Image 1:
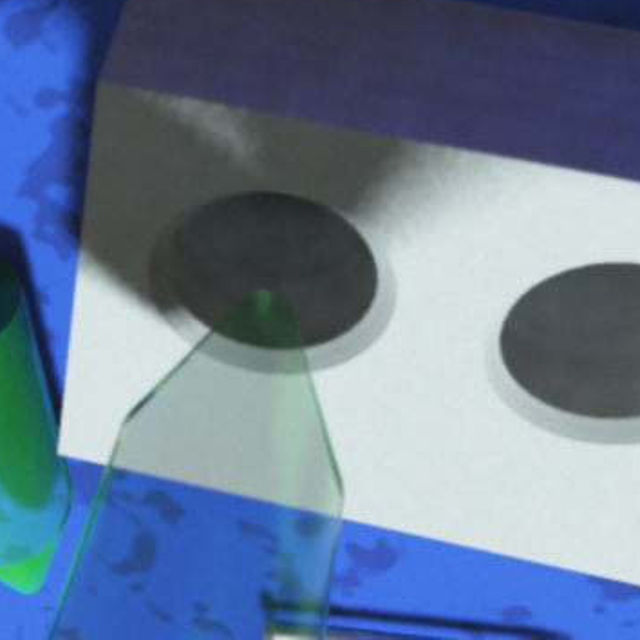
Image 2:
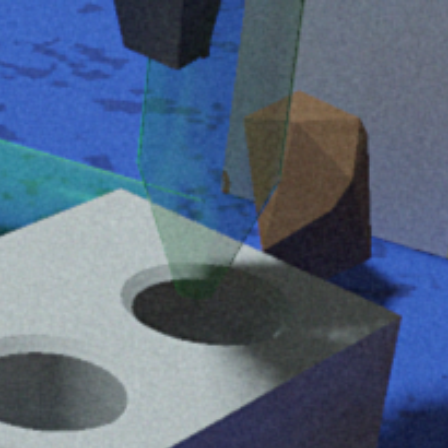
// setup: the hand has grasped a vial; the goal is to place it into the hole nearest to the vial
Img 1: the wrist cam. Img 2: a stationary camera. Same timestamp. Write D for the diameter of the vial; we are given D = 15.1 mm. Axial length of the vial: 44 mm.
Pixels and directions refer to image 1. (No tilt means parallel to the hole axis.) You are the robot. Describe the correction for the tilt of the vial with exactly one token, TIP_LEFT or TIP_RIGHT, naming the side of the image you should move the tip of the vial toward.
TIP_LEFT
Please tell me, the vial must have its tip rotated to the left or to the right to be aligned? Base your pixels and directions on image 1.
To the left.
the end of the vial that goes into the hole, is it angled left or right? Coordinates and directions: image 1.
right
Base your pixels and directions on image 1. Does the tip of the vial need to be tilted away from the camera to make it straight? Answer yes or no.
yes
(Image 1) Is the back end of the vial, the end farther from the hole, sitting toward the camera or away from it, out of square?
Away from it
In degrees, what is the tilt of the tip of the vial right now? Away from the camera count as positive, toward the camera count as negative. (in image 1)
-5°
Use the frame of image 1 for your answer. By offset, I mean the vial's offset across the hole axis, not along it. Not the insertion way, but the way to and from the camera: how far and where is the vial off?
1.7 mm too far from the camera
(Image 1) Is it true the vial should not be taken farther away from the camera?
Yes
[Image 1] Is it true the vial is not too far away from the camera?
No
